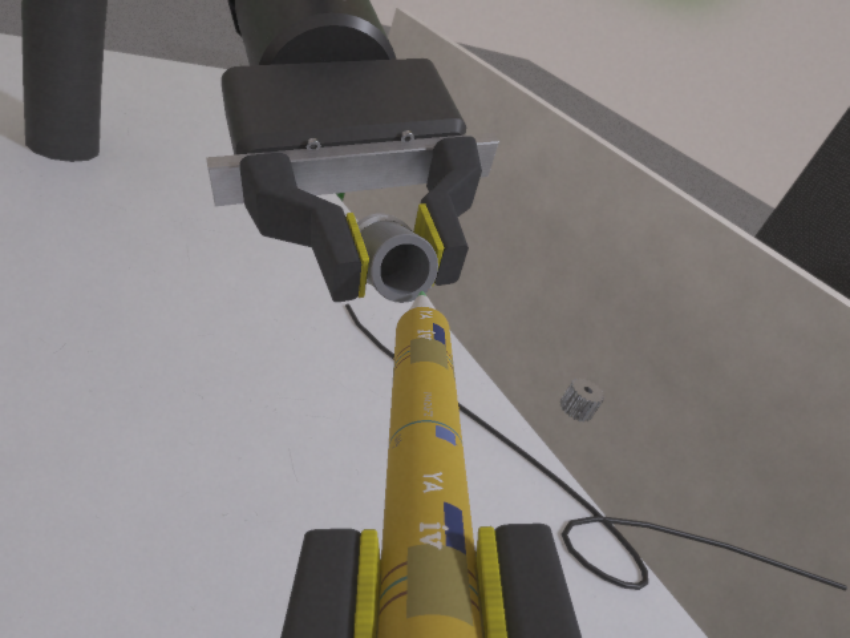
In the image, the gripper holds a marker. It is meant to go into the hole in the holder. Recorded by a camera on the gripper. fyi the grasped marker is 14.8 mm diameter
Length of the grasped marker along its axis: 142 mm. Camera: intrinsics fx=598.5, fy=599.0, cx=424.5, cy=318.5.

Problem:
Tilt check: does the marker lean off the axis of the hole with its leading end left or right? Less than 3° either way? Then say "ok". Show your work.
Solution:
Leading end at (421, 293)
50 mm back along its center line: (423, 375)
If it were straight, that would be at (491, 351)
The difference has a component of 62.8 px left
At about 3.9 px/mm, that's 62.8 / 3.9 = 16.1 mm
Its back end leans asin(16.1 / 50) = 19° that way, so its leading end points right
Final answer: Right
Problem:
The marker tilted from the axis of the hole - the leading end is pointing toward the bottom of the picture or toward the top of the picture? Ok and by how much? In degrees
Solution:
Up, 6°
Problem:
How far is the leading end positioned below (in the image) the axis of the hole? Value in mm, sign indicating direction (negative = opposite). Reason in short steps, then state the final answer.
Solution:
Leading end at (421, 293), hole at (405, 269)
Gap along the axis ≈ 2.1 mm
Pushed straight in, it lands at (419, 291)
Its miss has a component of 23.6 px toward the bottom of the picture
Scale that way ≈ 3.07 px/mm
Offset = 23.6 / 3.07 = 7.7 mm
Final answer: 7.7
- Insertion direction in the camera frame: [-0.34, -0.32, 0.89]
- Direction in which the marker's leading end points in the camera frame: [-0.01, -0.43, 0.90]
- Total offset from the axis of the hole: 9.0 mm
